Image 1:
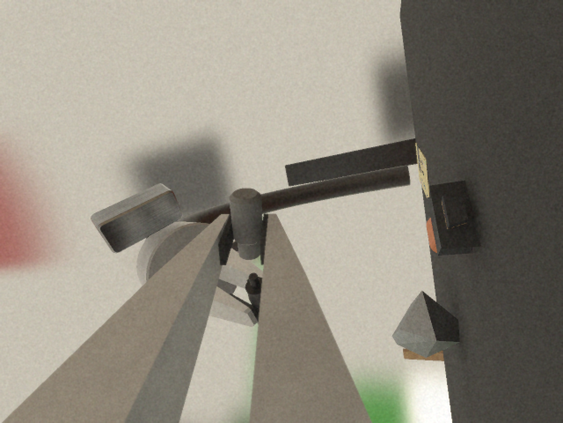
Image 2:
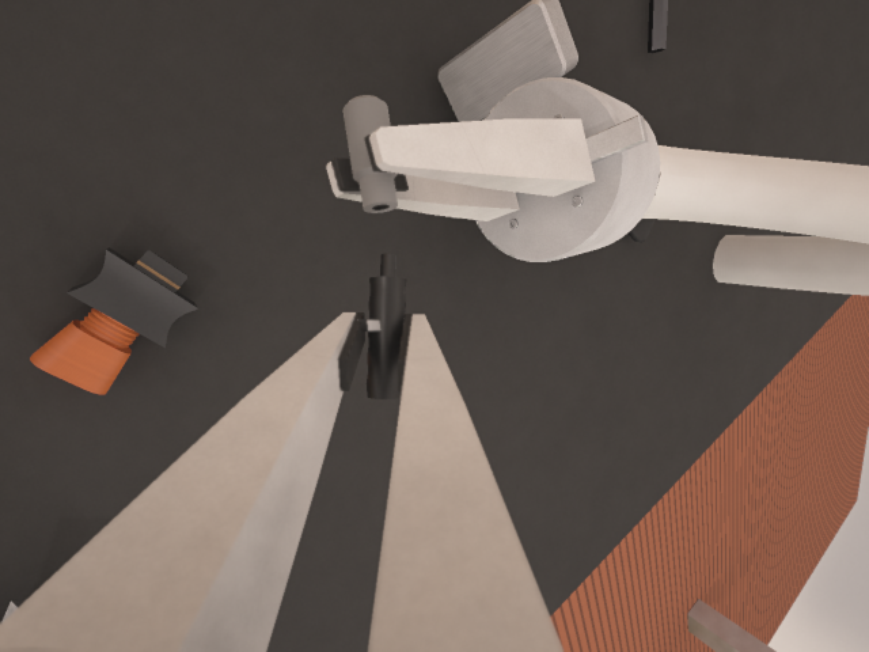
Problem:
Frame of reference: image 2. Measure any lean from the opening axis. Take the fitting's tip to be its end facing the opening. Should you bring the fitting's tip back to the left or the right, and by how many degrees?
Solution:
The left, 10°
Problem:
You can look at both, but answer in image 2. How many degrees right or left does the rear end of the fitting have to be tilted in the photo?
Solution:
10° right.
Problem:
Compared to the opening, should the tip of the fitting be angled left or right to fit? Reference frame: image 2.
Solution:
Left.
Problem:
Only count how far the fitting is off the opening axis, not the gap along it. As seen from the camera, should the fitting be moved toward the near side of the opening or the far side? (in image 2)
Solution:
near
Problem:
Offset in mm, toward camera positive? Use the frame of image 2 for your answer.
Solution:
-1.1 mm
